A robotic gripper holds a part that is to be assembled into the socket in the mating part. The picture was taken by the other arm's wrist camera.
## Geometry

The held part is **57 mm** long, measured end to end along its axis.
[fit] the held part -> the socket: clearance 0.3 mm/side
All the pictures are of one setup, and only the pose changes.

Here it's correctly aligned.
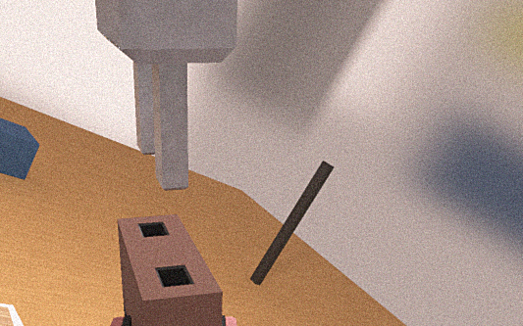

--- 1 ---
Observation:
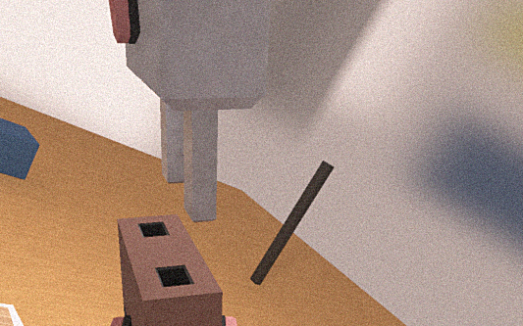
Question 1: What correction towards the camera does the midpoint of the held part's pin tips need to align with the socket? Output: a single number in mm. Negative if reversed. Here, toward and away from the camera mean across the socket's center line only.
+3
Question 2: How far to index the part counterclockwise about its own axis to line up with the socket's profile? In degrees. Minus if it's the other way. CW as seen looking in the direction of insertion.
0
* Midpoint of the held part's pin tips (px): [186, 196]

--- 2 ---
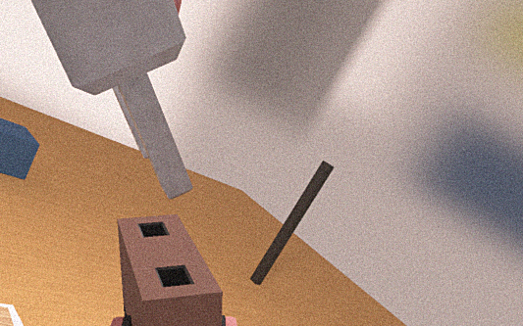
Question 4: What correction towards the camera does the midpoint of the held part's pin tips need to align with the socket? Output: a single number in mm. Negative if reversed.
-3
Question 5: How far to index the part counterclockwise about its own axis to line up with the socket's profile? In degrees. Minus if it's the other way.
-1
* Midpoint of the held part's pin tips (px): [163, 168]

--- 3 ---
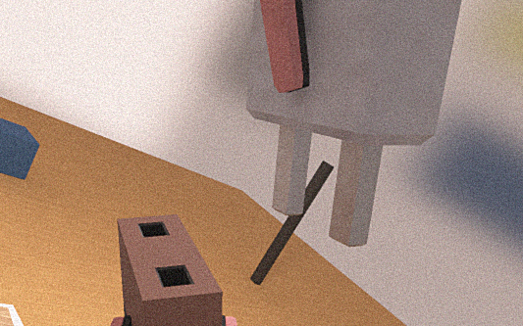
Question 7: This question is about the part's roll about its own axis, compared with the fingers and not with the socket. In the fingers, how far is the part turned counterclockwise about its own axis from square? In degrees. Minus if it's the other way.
-8
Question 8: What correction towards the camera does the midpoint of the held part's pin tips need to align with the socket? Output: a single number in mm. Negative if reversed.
+12
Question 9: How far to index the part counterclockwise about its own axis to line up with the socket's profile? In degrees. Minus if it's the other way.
-9
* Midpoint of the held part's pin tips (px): [314, 226]

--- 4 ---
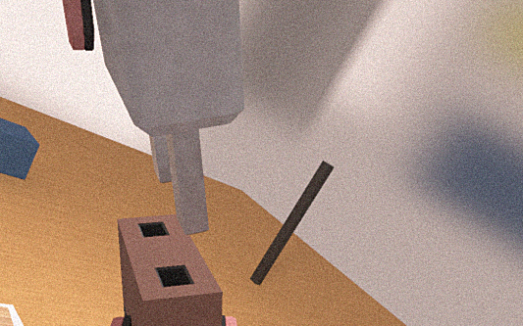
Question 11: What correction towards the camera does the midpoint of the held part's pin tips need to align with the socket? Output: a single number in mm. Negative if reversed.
+1
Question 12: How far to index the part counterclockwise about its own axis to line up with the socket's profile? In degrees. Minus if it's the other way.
0
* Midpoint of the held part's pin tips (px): [179, 199]

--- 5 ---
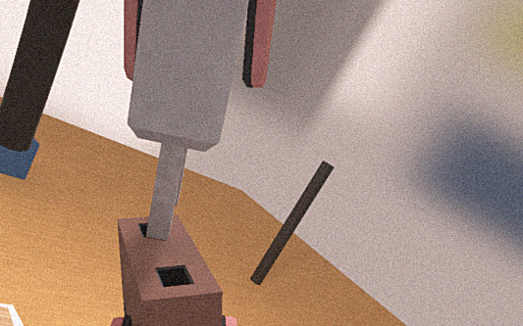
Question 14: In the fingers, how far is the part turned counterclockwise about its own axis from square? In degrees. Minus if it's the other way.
+10
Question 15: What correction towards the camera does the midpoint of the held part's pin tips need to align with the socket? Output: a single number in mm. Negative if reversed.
+13
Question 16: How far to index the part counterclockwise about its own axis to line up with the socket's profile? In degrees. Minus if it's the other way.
+16
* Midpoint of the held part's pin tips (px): [164, 216]
